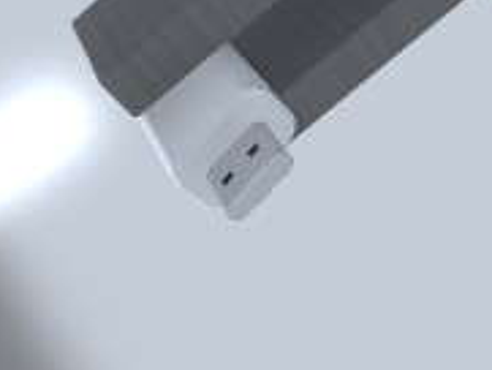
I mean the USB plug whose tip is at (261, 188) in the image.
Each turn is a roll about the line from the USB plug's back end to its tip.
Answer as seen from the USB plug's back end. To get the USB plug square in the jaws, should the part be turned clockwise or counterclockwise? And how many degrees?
Counterclockwise, 9 deg
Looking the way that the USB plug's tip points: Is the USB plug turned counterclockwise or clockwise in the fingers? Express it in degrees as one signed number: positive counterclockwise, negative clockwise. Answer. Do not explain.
-9
